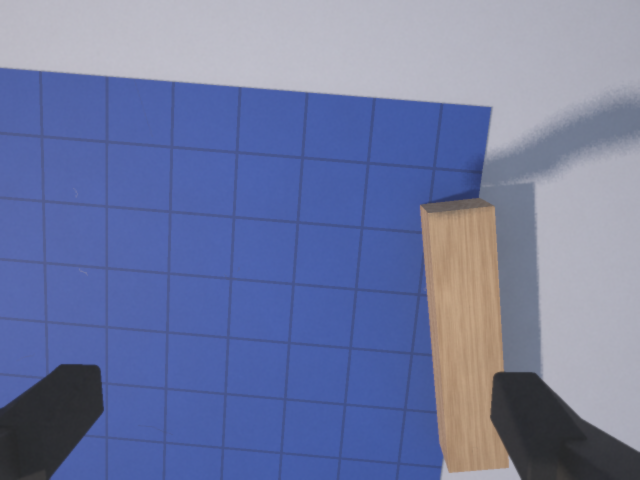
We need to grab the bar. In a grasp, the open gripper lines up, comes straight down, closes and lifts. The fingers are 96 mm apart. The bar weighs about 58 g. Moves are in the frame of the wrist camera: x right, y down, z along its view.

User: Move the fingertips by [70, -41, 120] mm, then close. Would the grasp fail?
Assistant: No

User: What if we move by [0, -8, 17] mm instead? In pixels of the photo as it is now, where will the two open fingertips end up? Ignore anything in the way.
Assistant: [126, 342] and [472, 348]
